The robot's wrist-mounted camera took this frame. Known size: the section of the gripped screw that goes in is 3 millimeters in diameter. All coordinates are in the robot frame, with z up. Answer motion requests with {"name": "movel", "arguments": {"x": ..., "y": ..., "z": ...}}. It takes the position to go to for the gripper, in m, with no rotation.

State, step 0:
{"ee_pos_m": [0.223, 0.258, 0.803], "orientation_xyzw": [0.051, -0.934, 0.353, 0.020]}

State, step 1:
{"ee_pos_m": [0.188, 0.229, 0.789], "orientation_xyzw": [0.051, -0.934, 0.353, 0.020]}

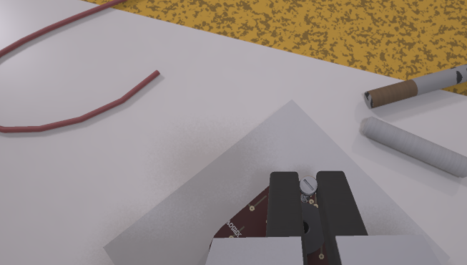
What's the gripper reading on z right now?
0.789 m
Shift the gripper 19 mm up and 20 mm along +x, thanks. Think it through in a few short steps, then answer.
Now at [0.188, 0.229, 0.789]
Move by [0.020, 0.000, 0.019]
x: 0.188 + 0.020 = 0.208
y: 0.229 + 0.000 = 0.229
z: 0.789 + 0.019 = 0.808
So: {"name": "movel", "arguments": {"x": 0.208, "y": 0.229, "z": 0.808}}
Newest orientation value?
[0.051, -0.934, 0.353, 0.020]
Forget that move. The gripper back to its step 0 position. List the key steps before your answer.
Now at [0.188, 0.229, 0.789]
Move by [0.035, 0.029, 0.014]
x: 0.188 + 0.035 = 0.223
y: 0.229 + 0.029 = 0.258
z: 0.789 + 0.014 = 0.803
So: {"name": "movel", "arguments": {"x": 0.223, "y": 0.258, "z": 0.803}}
